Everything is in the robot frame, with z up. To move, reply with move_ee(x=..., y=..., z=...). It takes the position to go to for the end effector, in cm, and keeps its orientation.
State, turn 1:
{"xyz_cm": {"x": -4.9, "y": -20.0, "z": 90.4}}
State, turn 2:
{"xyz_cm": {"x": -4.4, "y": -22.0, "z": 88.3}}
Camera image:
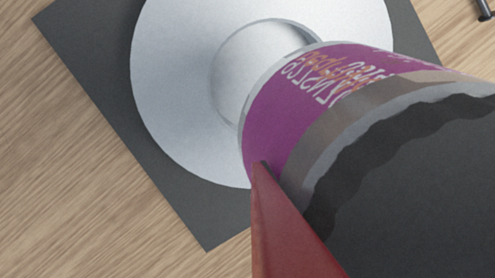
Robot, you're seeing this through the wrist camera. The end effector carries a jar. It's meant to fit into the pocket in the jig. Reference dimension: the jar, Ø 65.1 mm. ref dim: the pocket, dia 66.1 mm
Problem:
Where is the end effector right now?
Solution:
{"x": -4.4, "y": -22.0, "z": 88.3}

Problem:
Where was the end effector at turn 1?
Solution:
{"x": -4.9, "y": -20.0, "z": 90.4}
